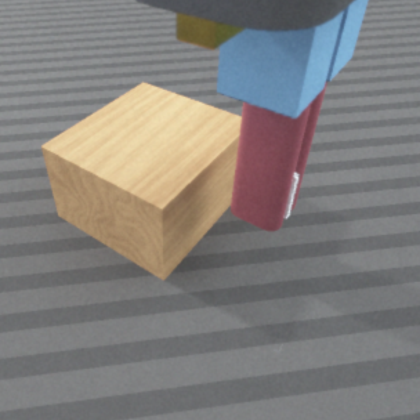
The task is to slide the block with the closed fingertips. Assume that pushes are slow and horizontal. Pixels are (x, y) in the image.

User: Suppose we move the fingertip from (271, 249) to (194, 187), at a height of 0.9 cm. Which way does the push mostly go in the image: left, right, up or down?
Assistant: left

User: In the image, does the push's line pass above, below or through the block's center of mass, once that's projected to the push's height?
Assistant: Above it

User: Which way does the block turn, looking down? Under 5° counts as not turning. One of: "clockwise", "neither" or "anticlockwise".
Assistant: anticlockwise
